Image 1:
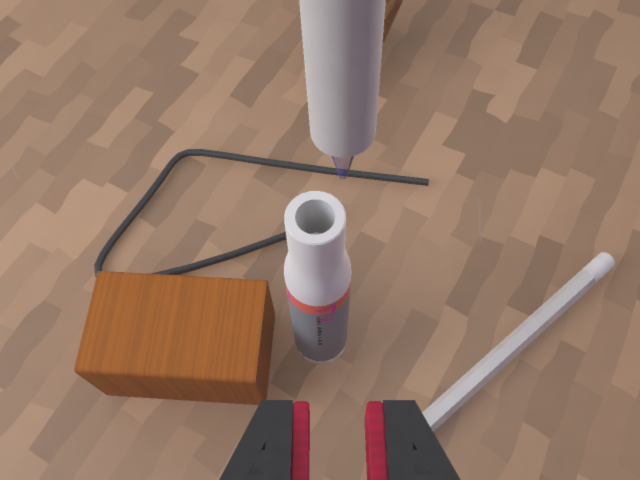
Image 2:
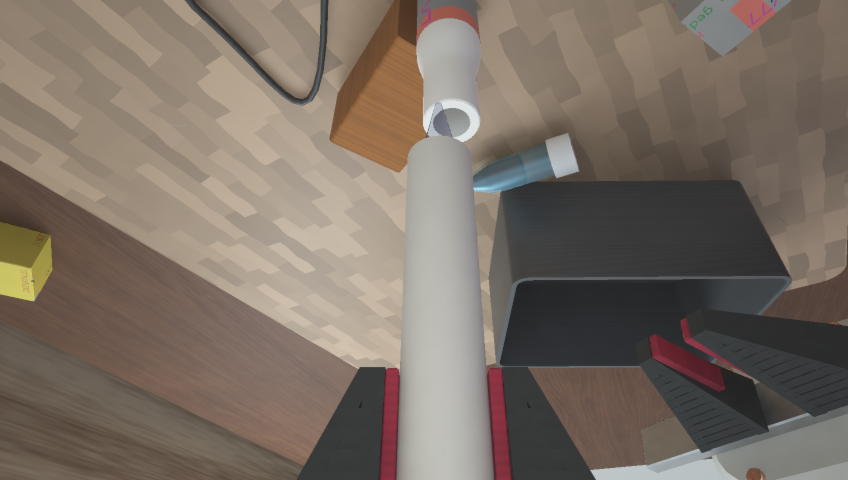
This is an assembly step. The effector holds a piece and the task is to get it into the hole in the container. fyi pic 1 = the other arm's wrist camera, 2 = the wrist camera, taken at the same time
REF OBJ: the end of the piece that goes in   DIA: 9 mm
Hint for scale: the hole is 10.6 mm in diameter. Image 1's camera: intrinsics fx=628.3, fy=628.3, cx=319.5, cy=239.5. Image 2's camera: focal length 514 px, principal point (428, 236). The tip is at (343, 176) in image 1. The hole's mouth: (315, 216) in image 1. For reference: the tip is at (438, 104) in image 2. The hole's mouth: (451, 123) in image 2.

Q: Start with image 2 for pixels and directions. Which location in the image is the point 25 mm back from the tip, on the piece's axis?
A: (439, 173)

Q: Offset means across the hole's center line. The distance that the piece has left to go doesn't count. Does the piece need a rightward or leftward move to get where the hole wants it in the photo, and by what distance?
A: Rightward, 3.4 mm

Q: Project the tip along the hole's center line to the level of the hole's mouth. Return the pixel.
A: (438, 91)

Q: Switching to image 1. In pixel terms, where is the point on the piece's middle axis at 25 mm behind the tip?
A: (342, 117)

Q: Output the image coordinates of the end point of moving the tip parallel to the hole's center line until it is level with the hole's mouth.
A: (342, 188)

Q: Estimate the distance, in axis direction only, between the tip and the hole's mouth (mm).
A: 5.7

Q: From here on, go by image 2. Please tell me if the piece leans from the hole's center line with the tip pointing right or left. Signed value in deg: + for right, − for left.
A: 0.0

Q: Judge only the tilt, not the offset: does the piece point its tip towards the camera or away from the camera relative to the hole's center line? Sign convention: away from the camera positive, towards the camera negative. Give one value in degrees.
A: -1.3

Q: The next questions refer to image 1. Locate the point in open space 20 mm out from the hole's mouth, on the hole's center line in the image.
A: (313, 175)

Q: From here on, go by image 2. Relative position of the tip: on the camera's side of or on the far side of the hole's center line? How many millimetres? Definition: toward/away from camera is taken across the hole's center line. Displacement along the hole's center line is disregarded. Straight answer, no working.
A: 10.9 mm to the camera's side

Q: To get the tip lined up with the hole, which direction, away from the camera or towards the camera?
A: away
